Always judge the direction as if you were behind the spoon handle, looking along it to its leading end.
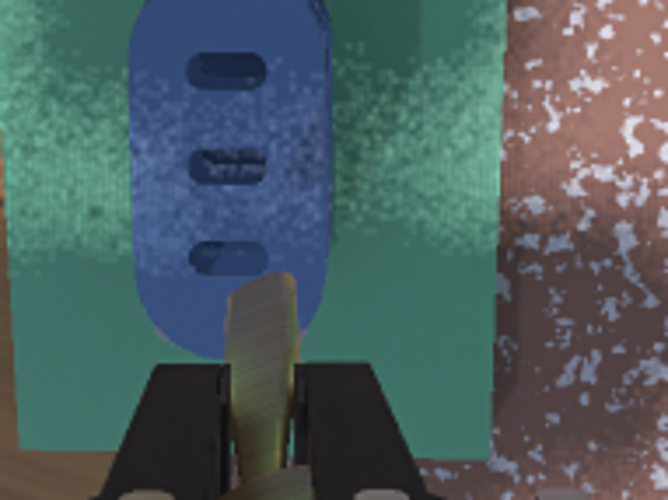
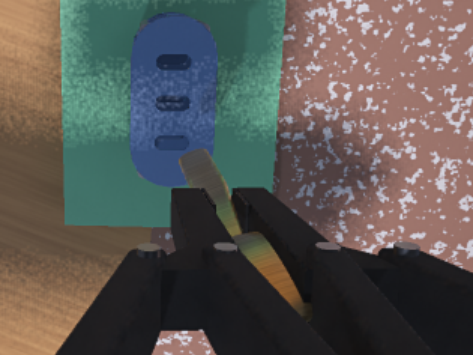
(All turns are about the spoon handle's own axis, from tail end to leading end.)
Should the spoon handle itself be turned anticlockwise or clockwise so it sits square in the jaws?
Clockwise
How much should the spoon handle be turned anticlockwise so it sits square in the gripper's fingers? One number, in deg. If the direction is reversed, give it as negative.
-24
